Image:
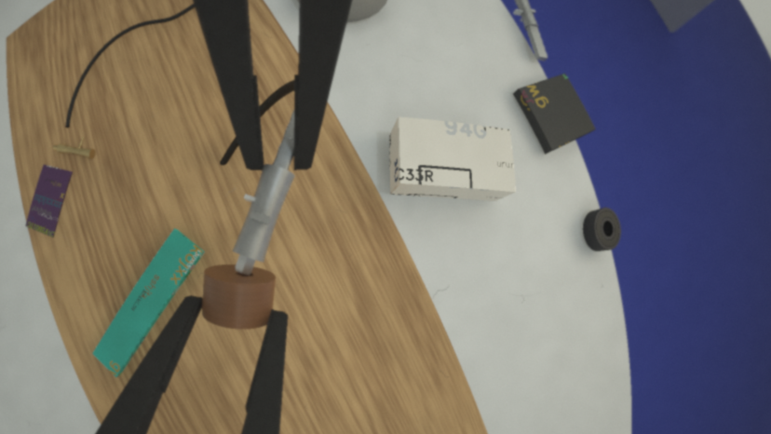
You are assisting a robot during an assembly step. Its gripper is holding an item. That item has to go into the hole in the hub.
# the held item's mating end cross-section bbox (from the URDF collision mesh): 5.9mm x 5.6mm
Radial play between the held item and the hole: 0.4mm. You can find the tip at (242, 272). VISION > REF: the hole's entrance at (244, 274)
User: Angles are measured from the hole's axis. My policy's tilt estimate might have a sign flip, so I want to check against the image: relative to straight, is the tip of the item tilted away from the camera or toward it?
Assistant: The tip is tilted toward the camera.
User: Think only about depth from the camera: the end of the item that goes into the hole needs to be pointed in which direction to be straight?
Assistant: Away from the camera
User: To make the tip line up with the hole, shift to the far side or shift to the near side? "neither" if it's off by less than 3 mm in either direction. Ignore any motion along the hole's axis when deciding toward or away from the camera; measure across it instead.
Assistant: neither
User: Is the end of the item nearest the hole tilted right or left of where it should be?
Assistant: left
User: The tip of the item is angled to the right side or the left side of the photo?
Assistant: It is angled to the left side.
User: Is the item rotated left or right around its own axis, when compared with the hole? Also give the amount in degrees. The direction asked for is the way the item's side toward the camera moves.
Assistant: Can't tell exactly from this view: somewhere between 11° left and 17° right. A closer look or another angle would help.
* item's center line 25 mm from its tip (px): (266, 205)
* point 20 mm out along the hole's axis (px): (249, 218)
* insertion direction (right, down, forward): [-0.11, 0.98, 0.14]
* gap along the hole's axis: 1 mm
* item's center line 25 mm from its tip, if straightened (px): (248, 201)
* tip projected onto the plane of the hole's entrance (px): (242, 275)
